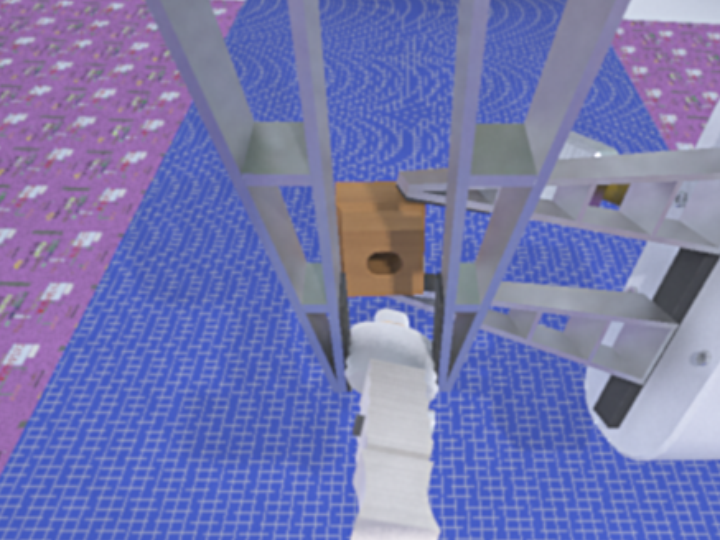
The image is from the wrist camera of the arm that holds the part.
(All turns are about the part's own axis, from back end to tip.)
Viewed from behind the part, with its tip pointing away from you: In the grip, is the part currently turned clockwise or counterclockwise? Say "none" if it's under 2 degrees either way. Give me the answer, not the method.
clockwise
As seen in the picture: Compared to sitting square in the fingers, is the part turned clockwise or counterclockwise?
clockwise
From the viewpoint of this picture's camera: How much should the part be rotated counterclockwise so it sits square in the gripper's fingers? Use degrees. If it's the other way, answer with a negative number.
13
